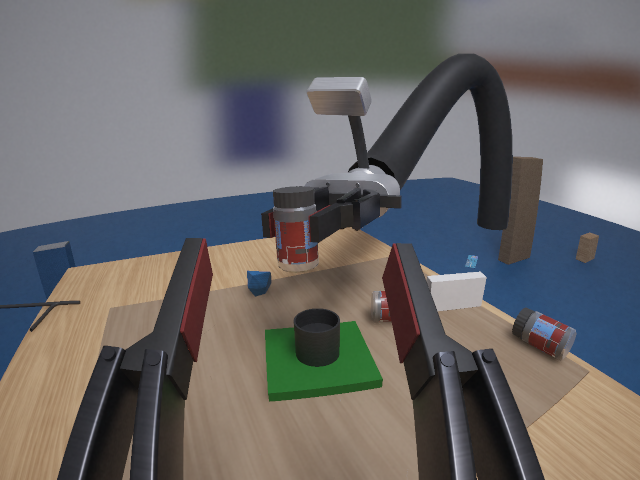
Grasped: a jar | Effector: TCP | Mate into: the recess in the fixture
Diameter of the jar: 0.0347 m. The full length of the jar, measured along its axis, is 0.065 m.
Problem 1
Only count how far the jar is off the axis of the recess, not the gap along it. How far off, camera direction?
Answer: 8.8 mm too far from the camera.
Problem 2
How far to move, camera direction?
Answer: 8.8 mm toward the camera.
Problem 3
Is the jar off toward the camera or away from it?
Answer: away
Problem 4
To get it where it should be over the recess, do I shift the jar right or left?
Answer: right
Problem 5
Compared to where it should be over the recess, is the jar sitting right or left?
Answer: left
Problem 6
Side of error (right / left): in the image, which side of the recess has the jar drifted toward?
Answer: Left
